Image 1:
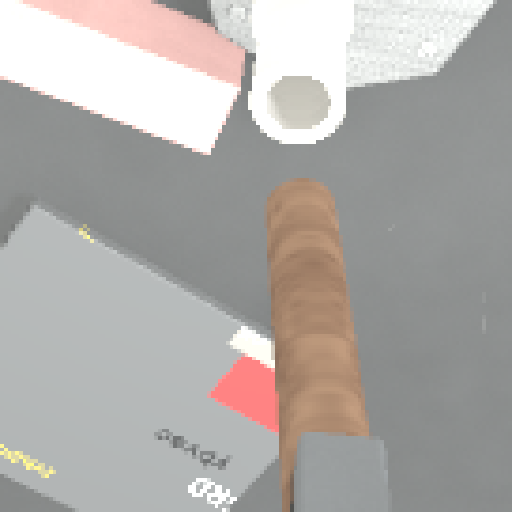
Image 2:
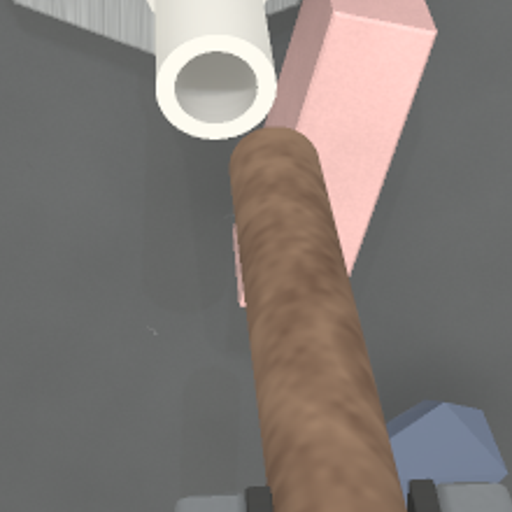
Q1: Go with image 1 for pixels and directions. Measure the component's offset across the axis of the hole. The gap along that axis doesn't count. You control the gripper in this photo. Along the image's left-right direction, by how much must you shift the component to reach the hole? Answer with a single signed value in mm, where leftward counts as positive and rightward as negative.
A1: +1.2 mm
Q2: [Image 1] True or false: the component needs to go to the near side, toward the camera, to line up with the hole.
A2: True
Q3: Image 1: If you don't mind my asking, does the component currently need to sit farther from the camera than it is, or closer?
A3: closer
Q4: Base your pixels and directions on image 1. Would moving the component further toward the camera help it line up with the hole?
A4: Yes
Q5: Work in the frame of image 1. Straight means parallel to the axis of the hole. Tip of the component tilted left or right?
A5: Left
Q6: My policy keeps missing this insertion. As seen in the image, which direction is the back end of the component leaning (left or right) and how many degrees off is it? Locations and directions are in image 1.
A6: Right, 5 degrees
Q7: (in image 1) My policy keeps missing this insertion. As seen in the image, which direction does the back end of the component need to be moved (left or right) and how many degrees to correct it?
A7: Left, 5 degrees
